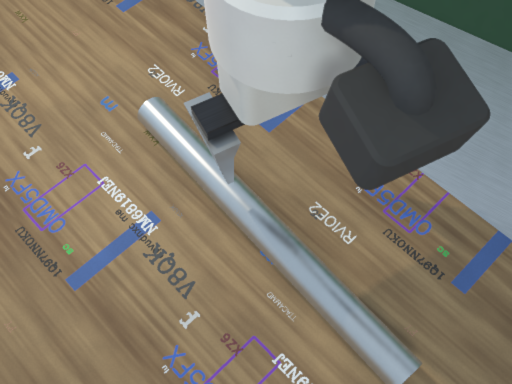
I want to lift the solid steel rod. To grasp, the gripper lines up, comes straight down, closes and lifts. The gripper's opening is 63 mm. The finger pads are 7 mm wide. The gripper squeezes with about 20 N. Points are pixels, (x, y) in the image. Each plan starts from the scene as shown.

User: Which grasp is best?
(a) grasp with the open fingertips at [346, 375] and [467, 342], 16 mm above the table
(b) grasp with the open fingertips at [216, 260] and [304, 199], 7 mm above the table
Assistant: (b)

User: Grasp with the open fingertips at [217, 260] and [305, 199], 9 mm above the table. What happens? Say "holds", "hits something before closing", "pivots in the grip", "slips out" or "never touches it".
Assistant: holds

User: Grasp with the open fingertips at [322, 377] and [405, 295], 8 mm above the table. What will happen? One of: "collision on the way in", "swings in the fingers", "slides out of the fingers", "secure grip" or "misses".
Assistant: swings in the fingers
